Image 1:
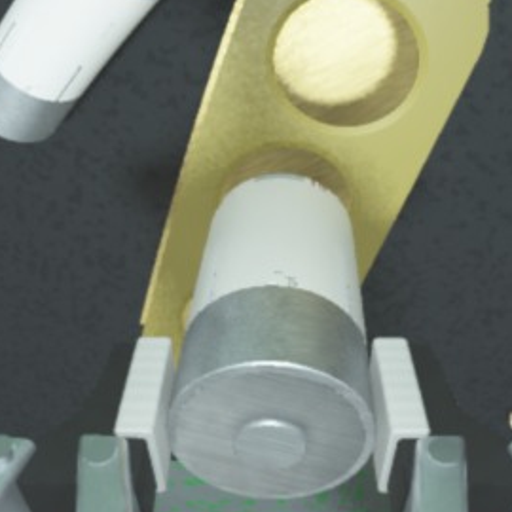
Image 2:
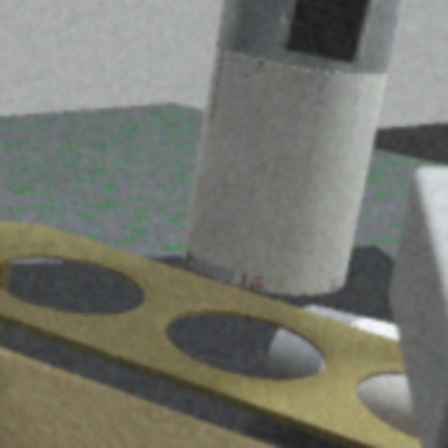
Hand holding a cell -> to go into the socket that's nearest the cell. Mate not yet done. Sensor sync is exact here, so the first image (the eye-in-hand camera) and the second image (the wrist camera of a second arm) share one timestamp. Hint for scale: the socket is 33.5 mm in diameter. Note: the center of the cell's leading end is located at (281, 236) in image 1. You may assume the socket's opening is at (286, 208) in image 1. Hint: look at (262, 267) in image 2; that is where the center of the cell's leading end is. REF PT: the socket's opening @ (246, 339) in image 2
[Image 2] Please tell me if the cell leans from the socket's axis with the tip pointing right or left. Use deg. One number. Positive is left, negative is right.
-2
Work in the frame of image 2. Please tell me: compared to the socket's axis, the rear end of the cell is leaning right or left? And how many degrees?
left, 2 deg
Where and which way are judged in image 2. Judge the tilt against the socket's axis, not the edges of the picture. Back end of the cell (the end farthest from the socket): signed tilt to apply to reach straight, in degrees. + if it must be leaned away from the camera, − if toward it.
-2°
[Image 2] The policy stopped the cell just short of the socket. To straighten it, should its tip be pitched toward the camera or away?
Its tip should be pitched away from the camera.
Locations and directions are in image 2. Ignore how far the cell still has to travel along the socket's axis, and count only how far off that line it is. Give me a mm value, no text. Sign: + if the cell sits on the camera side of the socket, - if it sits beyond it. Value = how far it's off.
-1.5
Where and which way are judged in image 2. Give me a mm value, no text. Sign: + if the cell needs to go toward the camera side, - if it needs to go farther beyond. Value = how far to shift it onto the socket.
1.5
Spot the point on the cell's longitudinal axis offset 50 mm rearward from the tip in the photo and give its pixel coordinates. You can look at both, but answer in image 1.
(272, 390)
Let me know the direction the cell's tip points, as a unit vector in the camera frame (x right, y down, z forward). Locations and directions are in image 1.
[0.01, -0.71, 0.71]
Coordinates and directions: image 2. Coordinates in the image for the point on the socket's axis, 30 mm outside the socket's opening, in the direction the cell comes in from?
(278, 199)
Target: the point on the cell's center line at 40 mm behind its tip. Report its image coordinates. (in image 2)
(299, 70)
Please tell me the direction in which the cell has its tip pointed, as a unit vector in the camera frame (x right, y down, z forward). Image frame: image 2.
[-0.16, 0.95, 0.28]
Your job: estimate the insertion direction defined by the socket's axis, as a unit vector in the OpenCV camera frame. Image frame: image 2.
[-0.19, 0.93, 0.32]
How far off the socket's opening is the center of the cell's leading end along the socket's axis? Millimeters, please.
15.1 mm
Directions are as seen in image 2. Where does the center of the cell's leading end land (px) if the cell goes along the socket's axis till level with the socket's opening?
(247, 336)
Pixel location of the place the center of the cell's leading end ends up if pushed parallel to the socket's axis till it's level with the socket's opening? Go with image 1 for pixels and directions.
(280, 208)
